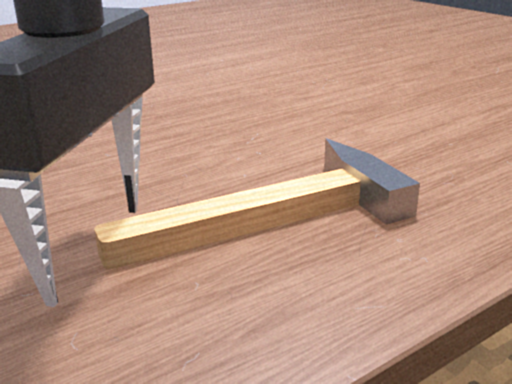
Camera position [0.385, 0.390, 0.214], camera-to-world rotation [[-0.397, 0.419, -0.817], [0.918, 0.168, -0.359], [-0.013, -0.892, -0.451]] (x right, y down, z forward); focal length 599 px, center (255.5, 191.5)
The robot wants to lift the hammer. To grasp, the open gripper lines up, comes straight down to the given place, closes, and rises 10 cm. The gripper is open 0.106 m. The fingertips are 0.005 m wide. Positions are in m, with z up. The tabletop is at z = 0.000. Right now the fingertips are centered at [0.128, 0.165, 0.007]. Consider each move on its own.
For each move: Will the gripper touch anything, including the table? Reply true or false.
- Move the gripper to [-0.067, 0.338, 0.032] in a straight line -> true
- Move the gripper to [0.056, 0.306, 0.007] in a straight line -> true
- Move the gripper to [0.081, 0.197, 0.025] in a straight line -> false
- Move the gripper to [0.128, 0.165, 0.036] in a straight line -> false
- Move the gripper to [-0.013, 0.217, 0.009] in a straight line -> true
